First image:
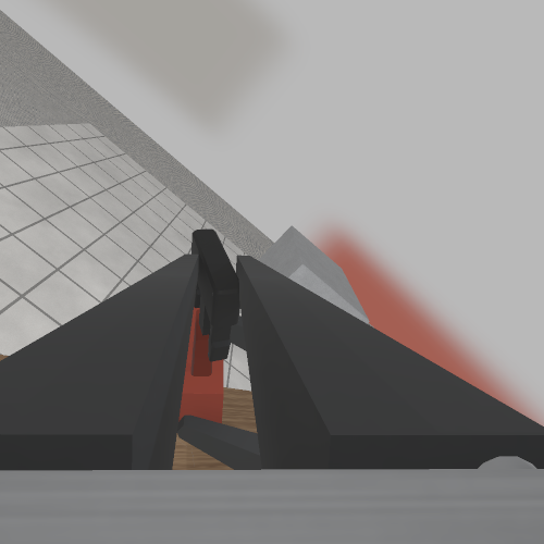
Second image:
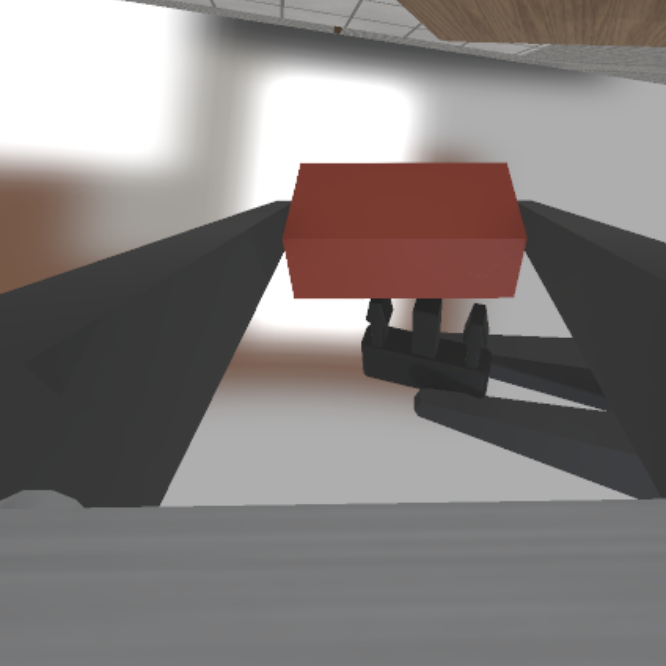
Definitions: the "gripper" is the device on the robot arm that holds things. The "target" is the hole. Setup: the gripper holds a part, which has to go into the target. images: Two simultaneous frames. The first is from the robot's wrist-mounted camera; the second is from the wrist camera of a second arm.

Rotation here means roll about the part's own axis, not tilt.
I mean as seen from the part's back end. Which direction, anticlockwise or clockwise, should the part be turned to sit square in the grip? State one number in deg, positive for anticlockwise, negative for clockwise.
-15.2

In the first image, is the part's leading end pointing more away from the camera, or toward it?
Away

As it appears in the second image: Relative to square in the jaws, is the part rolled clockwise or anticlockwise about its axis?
Clockwise

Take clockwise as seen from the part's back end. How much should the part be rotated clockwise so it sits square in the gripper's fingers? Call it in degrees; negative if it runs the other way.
15.2

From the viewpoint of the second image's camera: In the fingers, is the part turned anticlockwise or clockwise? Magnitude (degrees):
Clockwise, 15.2°
